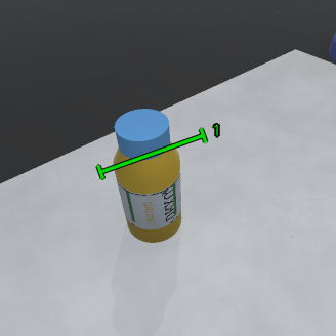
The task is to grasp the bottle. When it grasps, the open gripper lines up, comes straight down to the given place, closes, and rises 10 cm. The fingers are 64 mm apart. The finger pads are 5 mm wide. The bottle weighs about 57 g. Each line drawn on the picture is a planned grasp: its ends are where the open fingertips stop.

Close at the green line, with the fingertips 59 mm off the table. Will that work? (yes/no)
yes
